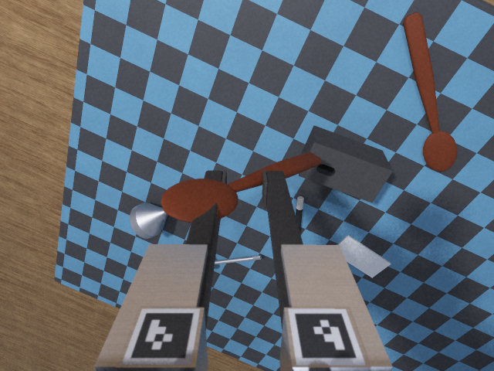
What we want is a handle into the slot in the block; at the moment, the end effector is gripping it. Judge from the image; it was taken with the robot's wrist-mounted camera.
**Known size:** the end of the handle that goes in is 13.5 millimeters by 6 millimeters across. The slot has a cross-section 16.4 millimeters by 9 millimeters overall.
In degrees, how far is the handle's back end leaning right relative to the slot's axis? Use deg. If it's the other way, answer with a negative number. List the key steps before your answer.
Leading end at (315, 157)
50 mm back along its center line: (282, 169)
If it were straight, that would be at (316, 191)
The difference has a component of 32.5 px left
At about 1.61 px/mm, that's 32.5 / 1.61 = 20.2 mm
Its back end leans asin(20.2 / 50) = 24° that way, so its leading end points right
So: -24
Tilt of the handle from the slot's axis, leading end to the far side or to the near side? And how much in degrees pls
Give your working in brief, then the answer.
Leading end at (315, 157)
50 mm back along its center line: (282, 169)
If it were straight, that would be at (316, 191)
The difference has a component of 19.1 px to the near side
At about 1.4 px/mm, that's 19.1 / 1.4 = 13.6 mm
Its back end leans asin(13.6 / 50) = 16° that way, so its leading end points to the far side
So: Far side, 16 deg
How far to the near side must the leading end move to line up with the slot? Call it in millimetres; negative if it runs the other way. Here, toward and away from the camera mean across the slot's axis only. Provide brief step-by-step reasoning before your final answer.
Leading end at (315, 157), slot at (325, 170)
Gap along the axis ≈ 28.3 mm
Pushed straight in, it lands at (315, 143)
Its miss has a component of 27.4 px to the near side
Scale that way ≈ 1.07 px/mm
Offset = 27.4 / 1.07 = 25.6 mm
So: -25.6
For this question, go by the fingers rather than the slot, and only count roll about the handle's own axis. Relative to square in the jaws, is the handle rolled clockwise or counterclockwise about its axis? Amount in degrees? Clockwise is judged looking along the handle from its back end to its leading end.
Clockwise, 26 deg
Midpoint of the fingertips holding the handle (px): (244, 181)
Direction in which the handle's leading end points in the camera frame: [0.59, -0.20, 0.78]
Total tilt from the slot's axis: 29 deg
